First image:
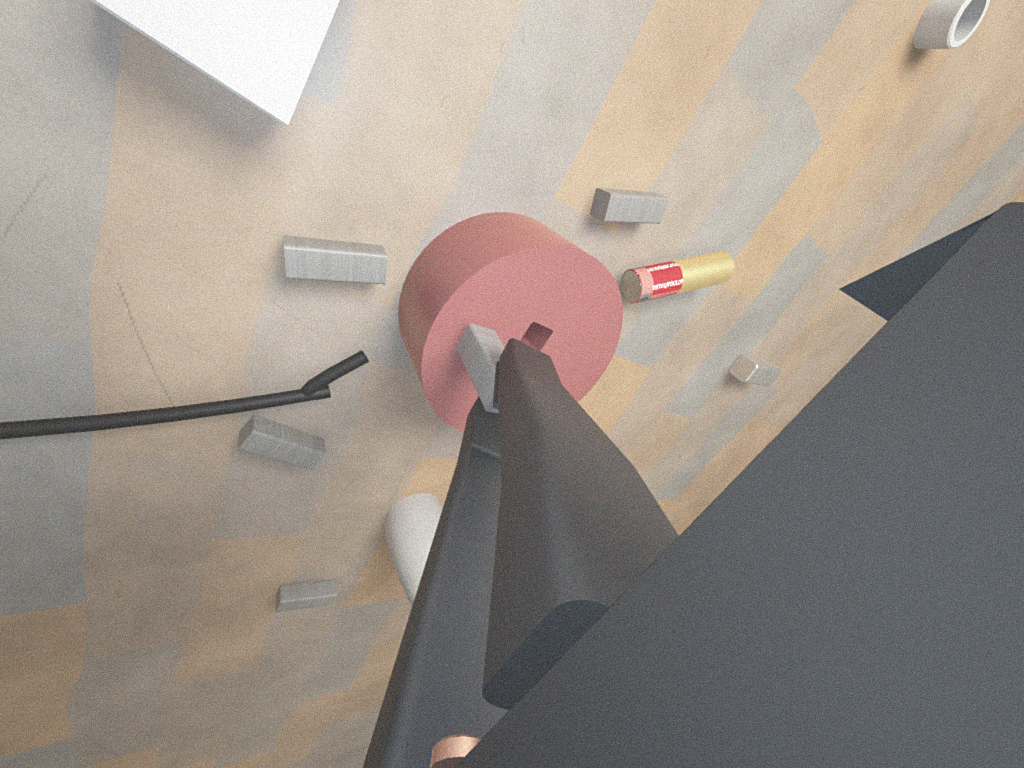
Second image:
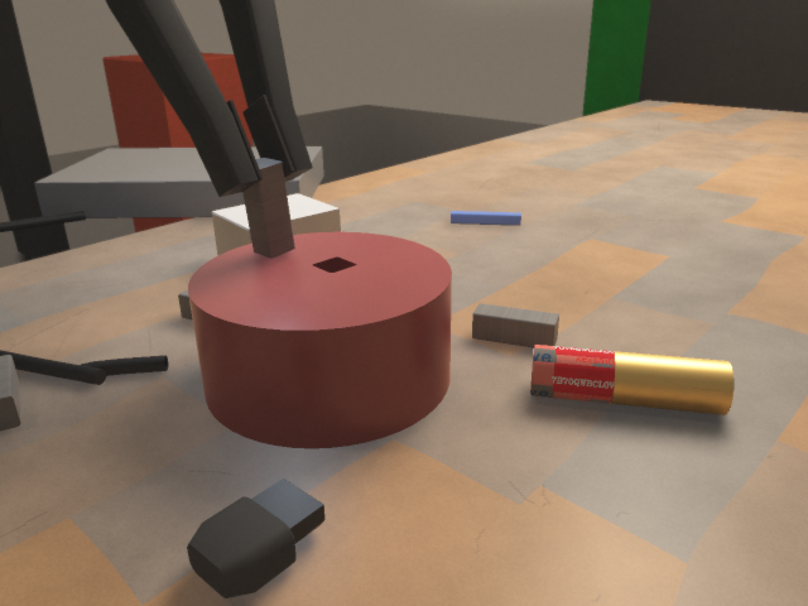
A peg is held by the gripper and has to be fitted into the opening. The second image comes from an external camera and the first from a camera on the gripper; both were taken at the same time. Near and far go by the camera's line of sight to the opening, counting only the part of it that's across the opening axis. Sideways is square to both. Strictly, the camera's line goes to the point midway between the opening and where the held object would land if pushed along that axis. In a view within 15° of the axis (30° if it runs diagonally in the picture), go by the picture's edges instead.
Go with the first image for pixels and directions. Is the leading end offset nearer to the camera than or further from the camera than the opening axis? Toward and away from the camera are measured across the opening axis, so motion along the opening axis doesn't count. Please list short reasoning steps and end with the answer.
The first image: leading end at [475, 339], opening at [535, 338]
The second image: leading end at [274, 249], opening at [334, 264]
Let g be the gap along the axis, d the offset away from the first image's camera, and s the offset to the right in the first image
s ≈ -18.7 mm
In the first image it looks -14.6 mm out along the axis: 0.67 g + 0.74 d + 0.06 s = -14.6
In the second image it looks 7.0 mm out along the axis: 0.94 g - 0.35 d + 0.08 s = 7.0
Solving: g = 1.7 mm, d = -19.7 mm
=> Nearer

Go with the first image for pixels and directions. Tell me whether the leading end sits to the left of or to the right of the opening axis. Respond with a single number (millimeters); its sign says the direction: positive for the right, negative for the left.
-18.7

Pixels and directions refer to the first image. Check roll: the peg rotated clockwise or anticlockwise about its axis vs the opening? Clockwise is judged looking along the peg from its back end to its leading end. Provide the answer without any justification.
Anticlockwise

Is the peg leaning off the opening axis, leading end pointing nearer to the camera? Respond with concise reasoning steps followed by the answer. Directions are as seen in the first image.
Leading end at [475, 339]
20 mm back along its center line: [493, 373]
If it were straight, that would be at [495, 369]
The difference has a component of 1.9 px further from the camera
At about 2.18 px/mm, that's 1.9 / 2.18 = 0.9 mm
Its back end leans asin(0.9 / 20) = 3° that way, so its leading end points nearer to the camera
=> Yes
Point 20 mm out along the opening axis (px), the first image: [559, 365]
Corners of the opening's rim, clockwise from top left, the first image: [532, 320], [554, 330], [537, 354], [516, 346]
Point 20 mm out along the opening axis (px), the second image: [331, 212]
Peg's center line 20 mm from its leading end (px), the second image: [266, 200]
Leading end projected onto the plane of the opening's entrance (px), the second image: [274, 254]
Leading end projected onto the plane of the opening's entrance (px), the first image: [474, 337]
